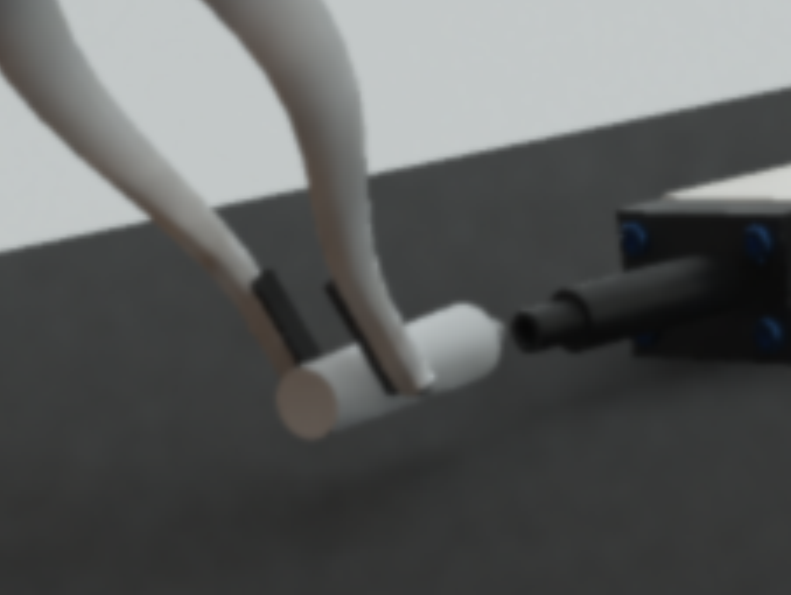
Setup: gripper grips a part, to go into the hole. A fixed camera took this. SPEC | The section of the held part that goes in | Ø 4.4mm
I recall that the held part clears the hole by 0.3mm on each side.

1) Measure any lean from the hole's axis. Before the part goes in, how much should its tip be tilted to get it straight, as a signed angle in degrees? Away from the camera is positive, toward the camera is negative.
-16°
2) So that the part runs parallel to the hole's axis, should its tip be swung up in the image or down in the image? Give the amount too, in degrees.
Down, 3°
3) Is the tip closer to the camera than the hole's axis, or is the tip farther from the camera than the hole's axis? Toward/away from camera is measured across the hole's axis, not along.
Closer
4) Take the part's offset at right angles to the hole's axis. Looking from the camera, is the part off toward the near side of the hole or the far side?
Near side
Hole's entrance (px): x=526, y=332
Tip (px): x=495, y=331
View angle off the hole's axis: 48°
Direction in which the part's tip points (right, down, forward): [0.44, -0.25, 0.86]
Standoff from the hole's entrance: 13.3 mm
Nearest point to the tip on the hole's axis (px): x=471, y=347
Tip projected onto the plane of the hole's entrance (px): x=550, y=316
